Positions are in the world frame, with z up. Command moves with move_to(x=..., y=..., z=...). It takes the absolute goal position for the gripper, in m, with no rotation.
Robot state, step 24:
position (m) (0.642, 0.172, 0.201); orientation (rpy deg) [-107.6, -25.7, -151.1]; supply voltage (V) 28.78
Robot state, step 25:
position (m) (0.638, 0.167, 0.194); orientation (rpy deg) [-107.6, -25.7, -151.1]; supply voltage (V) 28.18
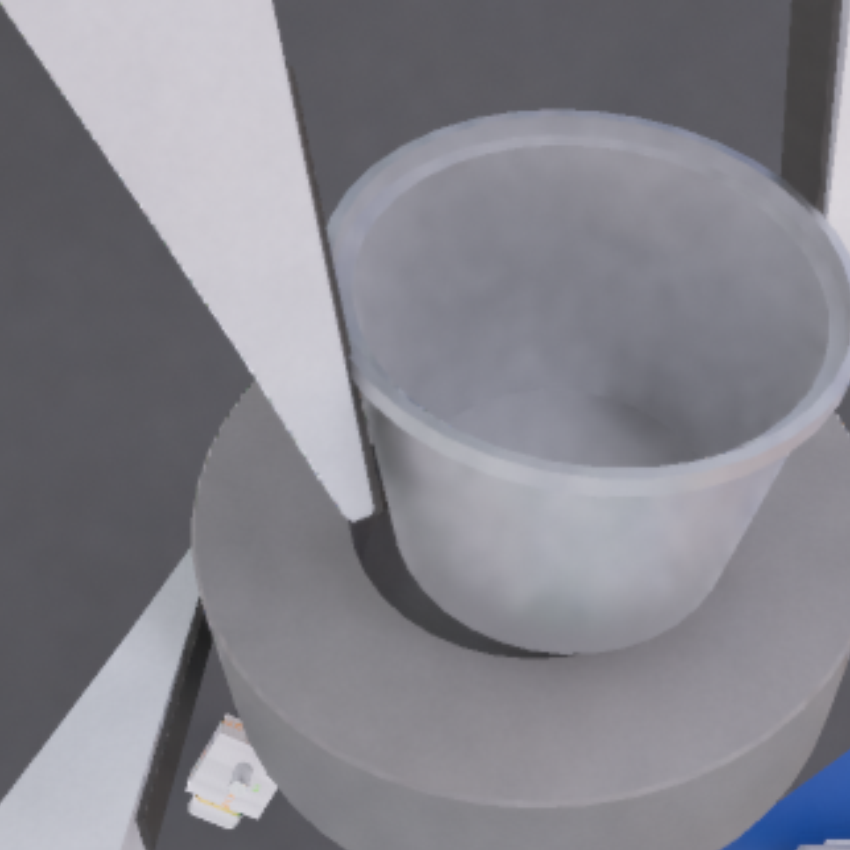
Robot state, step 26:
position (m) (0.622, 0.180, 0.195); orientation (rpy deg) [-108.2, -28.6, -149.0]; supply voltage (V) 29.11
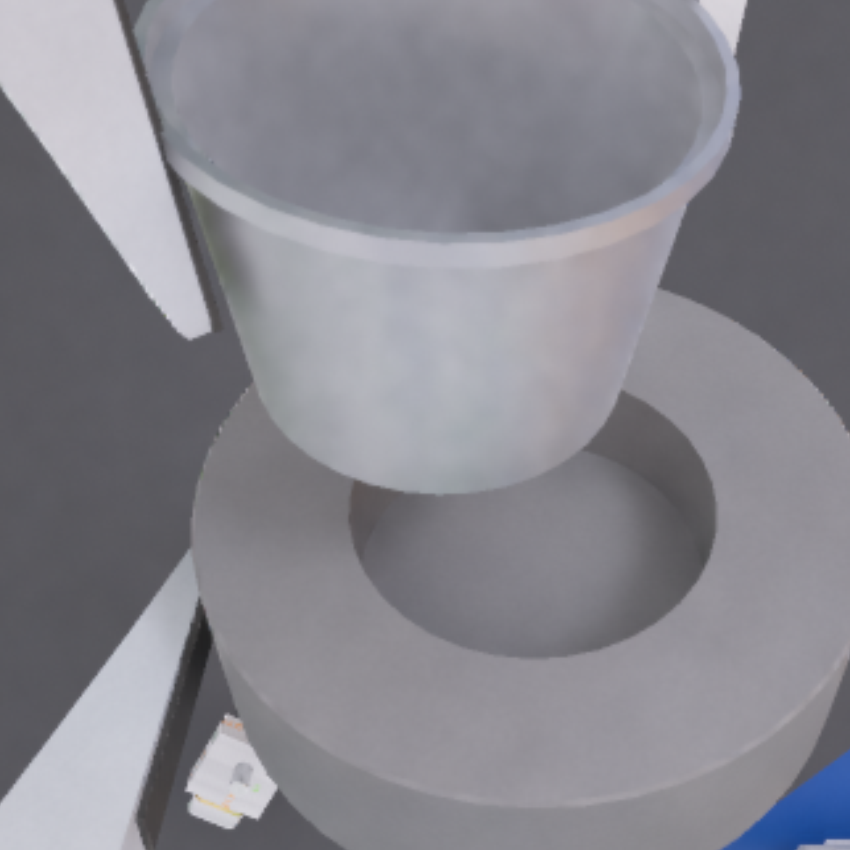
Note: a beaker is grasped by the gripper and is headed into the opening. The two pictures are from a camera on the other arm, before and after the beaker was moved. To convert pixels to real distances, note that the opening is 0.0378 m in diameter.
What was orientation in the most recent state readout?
[-108.2, -28.6, -149.0]
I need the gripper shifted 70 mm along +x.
move_to(x=0.692, y=0.180, z=0.195)
